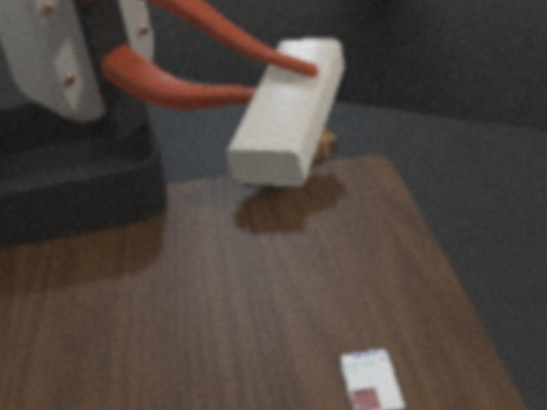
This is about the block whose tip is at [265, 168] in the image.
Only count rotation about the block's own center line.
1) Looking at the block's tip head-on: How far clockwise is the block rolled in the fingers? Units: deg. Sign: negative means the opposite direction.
-5
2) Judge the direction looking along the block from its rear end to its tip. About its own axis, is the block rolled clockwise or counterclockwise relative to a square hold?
Clockwise
